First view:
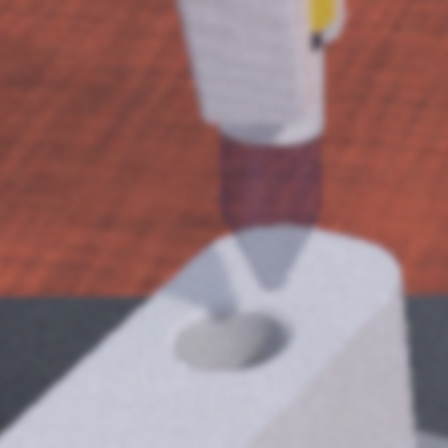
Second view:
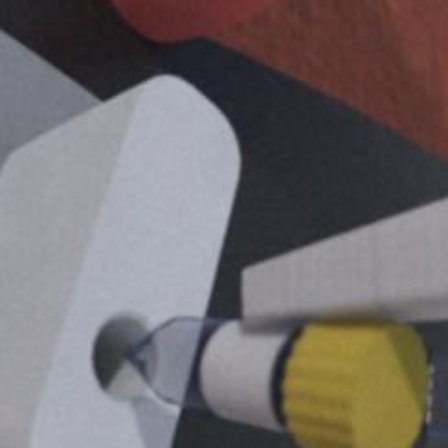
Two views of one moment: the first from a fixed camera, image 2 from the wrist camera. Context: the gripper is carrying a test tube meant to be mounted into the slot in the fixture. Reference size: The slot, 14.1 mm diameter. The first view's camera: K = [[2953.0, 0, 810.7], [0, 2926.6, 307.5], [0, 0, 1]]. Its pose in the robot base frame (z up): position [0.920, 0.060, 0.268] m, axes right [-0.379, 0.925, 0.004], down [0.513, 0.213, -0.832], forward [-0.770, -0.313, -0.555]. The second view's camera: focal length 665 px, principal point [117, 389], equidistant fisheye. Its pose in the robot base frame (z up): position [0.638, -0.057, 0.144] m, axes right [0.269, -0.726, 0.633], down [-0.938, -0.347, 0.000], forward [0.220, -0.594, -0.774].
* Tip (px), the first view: [271, 286]
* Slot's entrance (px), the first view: [230, 336]
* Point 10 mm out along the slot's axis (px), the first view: [221, 269]
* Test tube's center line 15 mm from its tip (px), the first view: [271, 174]
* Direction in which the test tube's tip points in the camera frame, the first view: [-0.08, 0.90, 0.44]
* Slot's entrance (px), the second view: [129, 359]
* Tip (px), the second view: [133, 353]
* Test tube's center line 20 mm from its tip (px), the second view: [228, 368]
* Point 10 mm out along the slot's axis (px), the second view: [172, 356]
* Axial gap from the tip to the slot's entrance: 8.0 mm
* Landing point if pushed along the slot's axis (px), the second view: [100, 355]
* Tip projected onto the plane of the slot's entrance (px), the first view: [277, 339]
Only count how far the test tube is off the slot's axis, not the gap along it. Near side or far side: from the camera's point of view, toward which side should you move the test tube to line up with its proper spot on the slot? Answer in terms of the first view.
Far side
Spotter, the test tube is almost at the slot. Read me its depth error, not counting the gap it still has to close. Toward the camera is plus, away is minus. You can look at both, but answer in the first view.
+1.9 mm
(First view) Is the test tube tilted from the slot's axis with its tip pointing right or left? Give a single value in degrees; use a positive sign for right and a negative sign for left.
-6
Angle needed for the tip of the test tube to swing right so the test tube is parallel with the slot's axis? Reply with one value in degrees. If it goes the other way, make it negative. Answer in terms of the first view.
+6
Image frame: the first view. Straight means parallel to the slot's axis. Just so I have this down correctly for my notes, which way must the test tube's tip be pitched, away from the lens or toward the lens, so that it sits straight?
Away
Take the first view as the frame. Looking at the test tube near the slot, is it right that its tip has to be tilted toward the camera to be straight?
No
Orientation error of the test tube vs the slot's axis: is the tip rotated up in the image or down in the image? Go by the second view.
Up
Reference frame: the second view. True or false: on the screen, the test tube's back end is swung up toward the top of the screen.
False
